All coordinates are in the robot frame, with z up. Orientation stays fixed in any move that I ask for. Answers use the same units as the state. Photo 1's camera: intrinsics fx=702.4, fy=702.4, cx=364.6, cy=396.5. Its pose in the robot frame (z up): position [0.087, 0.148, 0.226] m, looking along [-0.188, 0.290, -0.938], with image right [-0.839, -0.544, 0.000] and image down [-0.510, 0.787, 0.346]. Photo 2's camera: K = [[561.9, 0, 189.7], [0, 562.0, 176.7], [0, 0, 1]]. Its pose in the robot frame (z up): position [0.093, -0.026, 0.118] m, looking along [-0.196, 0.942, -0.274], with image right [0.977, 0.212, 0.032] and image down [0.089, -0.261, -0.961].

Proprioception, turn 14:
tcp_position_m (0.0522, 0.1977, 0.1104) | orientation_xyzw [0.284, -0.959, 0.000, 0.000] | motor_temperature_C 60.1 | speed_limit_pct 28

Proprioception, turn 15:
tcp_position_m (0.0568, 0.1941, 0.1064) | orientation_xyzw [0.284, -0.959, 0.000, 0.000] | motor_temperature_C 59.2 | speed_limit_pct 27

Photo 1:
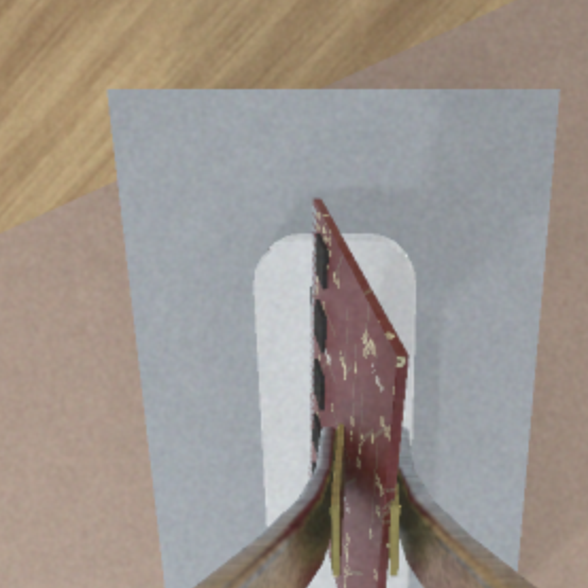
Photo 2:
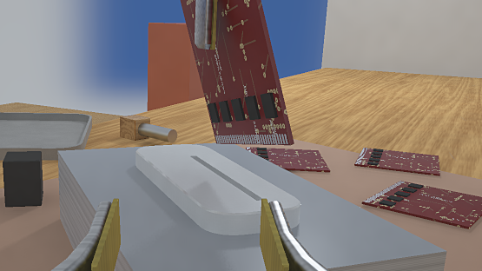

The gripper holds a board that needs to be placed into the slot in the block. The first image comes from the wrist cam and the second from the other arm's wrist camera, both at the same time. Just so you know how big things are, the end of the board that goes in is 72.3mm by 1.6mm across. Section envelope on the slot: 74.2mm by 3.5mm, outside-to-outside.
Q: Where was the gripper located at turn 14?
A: (0.0522, 0.1977, 0.1104)

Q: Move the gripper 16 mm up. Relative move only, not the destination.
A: (0.0000, 0.0000, 0.0160)
